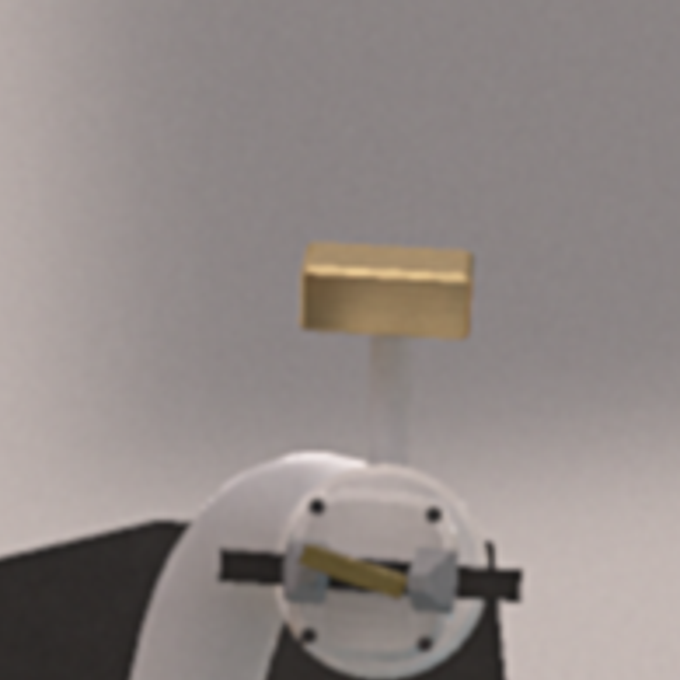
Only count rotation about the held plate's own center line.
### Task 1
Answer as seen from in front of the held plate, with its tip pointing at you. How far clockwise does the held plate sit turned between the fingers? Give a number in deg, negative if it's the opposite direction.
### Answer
15
